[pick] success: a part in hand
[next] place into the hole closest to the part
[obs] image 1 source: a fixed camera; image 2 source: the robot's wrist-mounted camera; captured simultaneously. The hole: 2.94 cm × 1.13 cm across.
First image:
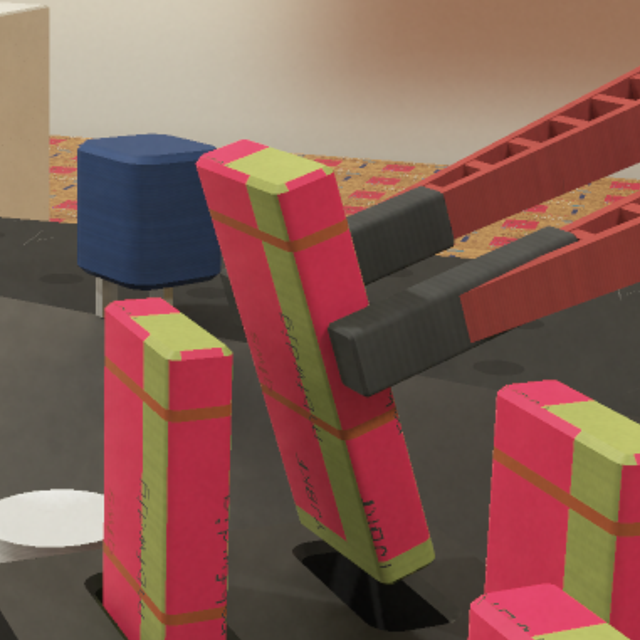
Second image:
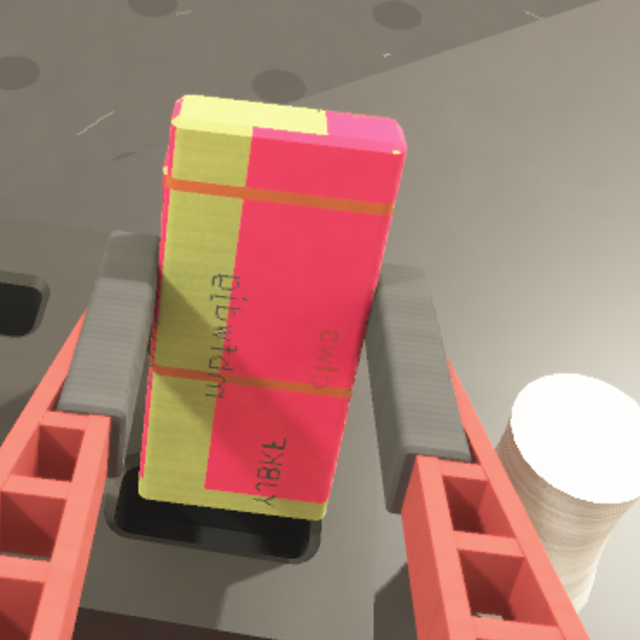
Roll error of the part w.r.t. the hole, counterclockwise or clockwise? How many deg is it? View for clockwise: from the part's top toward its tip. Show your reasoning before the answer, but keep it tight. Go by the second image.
Across its tip, its midline runs from (146, 481) to (317, 502)
Matched to the hole, that would run from (146, 478) to (317, 505)
So it's rolled about 3° counterclockwise
=> counterclockwise, 3°

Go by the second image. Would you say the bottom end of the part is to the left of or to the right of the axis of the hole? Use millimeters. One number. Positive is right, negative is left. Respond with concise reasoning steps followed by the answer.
Tip at (231, 491), hole at (214, 506)
Gap along the axis ≈ 4.9 mm
Pushed straight in, it lands at (229, 507)
Its miss has a component of 15.0 px right
Scale that way ≈ 6.65 px/mm
Offset = 15.0 / 6.65 = 2.3 mm
=> 2.3

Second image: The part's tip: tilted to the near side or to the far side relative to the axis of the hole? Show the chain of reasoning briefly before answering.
Tip at (231, 491)
50 mm back along its center line: (278, 190)
If it were straight, that would be at (264, 271)
The difference has a component of 95.7 px to the far side
At about 6.29 px/mm, that's 95.7 / 6.29 = 15.2 mm
Its top leans asin(15.2 / 50) = 18° that way, so its tip points to the near side
=> near side

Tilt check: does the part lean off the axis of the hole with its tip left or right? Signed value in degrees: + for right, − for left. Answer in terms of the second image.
0
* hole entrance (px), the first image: (373, 580)
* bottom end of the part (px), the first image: (366, 543)
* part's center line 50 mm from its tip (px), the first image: (278, 226)
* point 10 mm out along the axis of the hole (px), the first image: (376, 515)
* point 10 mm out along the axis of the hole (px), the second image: (218, 473)
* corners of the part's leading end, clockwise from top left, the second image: (149, 464), (316, 485), (318, 520), (143, 498)
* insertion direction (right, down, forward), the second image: [-0.04, 0.67, 0.74]
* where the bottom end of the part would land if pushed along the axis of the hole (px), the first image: (365, 574)
